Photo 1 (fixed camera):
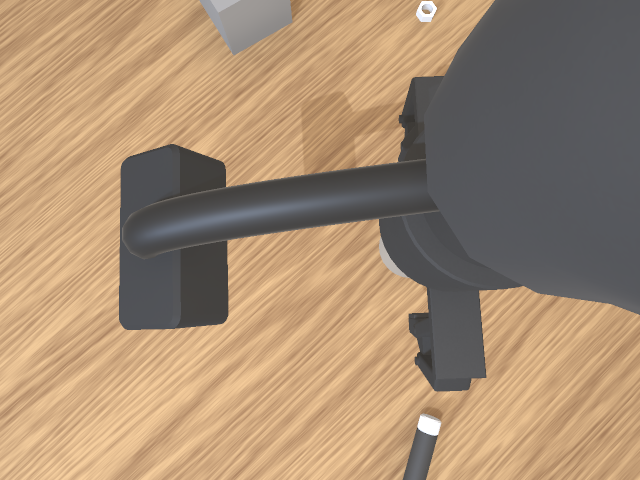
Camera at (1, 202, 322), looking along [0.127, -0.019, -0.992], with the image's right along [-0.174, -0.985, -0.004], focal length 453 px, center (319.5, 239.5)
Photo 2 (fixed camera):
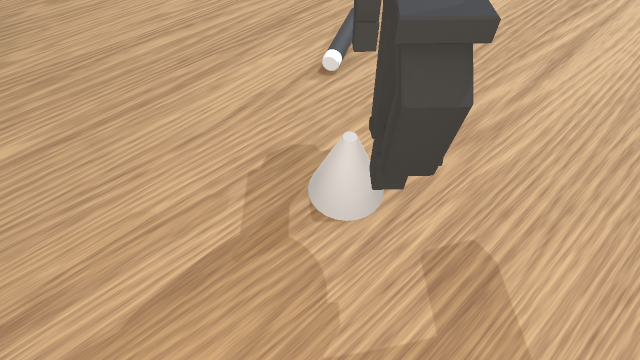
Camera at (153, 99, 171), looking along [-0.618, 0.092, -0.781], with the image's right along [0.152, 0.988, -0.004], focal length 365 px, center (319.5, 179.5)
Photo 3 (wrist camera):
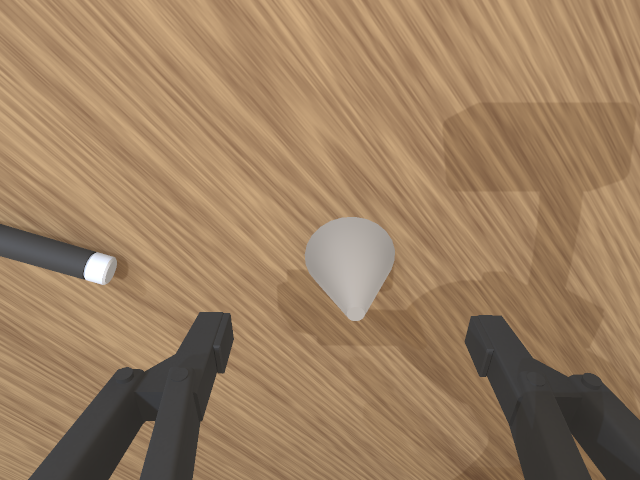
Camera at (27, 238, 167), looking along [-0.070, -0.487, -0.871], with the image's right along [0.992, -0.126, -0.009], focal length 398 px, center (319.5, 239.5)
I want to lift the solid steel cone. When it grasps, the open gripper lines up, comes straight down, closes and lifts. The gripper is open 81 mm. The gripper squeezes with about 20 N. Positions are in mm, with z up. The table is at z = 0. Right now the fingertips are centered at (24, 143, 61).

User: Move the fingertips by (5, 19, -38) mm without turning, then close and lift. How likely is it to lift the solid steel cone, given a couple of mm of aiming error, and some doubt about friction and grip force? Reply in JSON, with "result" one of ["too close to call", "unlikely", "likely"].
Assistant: {"result": "unlikely"}

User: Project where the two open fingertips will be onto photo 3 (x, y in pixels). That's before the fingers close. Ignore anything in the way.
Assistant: (251, 226) and (451, 228)

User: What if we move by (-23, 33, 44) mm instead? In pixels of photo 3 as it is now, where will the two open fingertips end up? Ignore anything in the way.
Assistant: (51, 359) and (431, 364)

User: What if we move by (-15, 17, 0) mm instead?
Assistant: (177, 291) and (424, 294)

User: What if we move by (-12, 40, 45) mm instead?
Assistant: (84, 329) and (488, 334)

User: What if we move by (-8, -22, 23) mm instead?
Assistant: (210, 429) and (461, 432)

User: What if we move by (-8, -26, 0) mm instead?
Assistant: (228, 379) and (442, 382)
